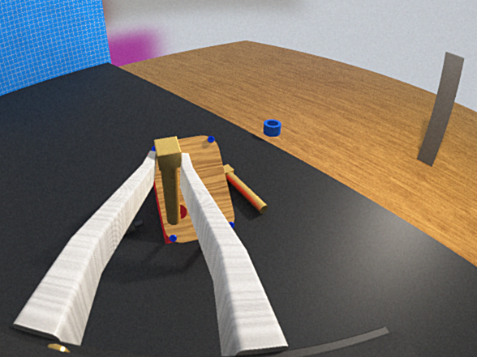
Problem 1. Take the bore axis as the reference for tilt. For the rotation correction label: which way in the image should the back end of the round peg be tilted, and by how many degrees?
Right, 5°
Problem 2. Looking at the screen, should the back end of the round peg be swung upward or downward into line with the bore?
downward
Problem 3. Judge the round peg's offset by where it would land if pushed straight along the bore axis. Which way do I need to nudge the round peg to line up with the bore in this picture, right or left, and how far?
Right, 6.0 mm
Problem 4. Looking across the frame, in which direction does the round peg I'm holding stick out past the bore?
To the left.
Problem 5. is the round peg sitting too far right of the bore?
no
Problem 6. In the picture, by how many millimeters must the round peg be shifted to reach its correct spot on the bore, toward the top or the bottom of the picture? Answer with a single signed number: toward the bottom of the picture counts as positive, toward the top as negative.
-6.3 mm
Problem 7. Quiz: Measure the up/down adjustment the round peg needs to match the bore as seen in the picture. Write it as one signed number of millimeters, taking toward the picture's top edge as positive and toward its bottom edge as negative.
+6.3 mm
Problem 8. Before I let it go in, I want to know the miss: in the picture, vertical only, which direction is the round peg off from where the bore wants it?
Down
